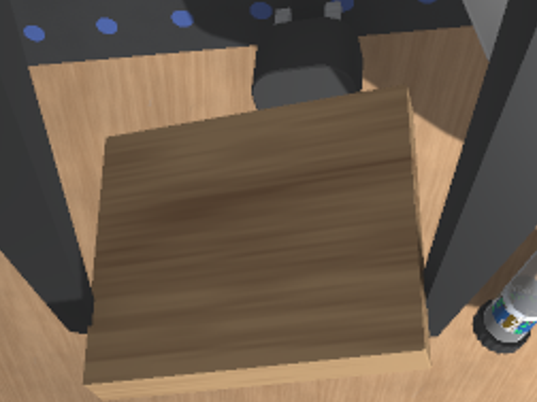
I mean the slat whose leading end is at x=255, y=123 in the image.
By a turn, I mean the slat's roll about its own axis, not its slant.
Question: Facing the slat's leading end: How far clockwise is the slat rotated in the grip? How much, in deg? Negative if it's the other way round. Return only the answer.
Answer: 17

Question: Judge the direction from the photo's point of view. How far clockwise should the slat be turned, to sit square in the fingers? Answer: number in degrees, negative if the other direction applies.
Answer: 17
